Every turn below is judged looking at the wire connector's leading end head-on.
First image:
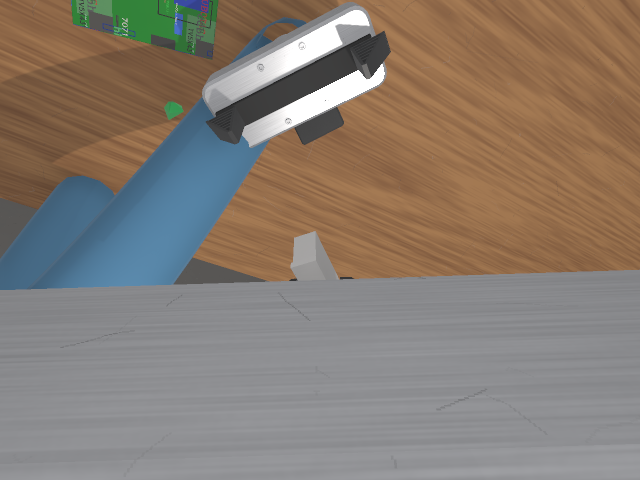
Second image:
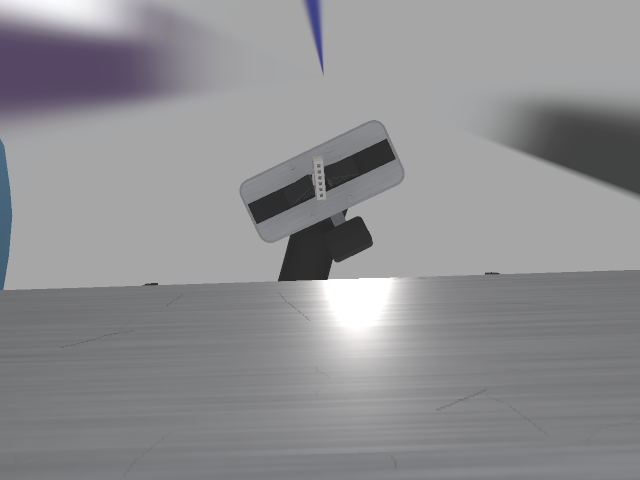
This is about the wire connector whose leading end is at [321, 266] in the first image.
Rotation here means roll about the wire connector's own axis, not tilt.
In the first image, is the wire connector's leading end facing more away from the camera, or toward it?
away

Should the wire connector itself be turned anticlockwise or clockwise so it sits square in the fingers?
anticlockwise
